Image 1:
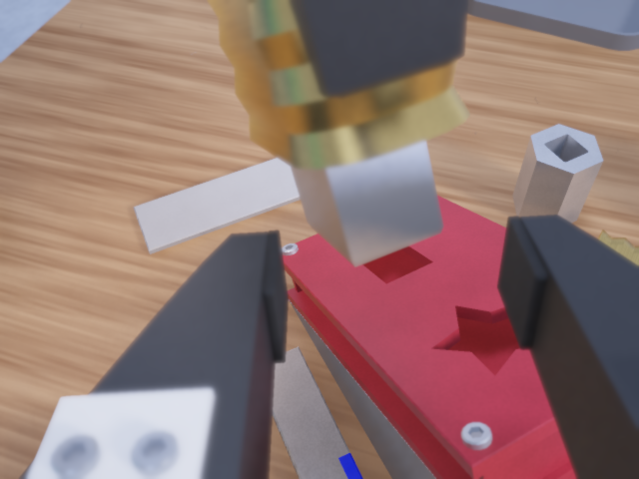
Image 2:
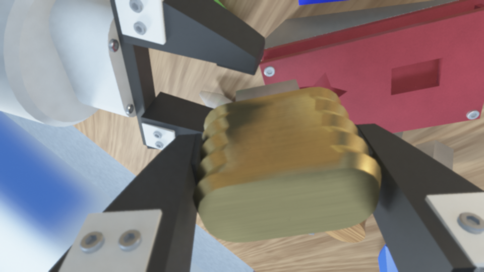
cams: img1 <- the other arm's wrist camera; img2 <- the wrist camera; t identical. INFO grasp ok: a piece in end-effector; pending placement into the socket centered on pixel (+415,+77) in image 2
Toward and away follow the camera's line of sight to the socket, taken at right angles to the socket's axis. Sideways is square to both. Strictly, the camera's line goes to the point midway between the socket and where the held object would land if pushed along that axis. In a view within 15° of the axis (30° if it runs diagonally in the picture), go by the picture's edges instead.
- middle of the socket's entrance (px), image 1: (390, 258)
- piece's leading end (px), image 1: (370, 230)
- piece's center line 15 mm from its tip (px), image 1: (349, 149)
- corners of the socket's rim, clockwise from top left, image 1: (350, 254), (393, 235), (433, 262), (386, 284)
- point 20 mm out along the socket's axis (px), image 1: (379, 208)
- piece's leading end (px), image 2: (268, 100)
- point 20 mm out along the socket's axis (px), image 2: (430, 93)
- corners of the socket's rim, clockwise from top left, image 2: (391, 68), (443, 57), (439, 86), (390, 95)
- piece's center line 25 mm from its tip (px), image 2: (274, 135)
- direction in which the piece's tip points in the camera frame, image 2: [-0.02, -0.60, 0.80]
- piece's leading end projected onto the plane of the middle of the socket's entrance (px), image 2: (268, 50)
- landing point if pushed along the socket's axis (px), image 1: (424, 458)
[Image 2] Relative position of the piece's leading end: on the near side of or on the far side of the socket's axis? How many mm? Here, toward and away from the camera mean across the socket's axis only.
near side, 62 mm
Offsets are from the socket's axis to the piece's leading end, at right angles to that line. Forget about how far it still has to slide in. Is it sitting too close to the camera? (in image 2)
Yes
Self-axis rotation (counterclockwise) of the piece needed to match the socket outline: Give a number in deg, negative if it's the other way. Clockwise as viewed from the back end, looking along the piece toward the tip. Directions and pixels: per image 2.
+4.3
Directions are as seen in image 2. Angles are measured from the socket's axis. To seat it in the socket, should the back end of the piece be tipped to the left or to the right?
left
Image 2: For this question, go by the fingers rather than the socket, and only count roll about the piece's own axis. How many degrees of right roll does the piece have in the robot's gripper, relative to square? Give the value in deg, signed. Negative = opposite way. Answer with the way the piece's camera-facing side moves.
-8.4
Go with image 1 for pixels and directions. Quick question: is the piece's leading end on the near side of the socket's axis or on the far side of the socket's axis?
near side
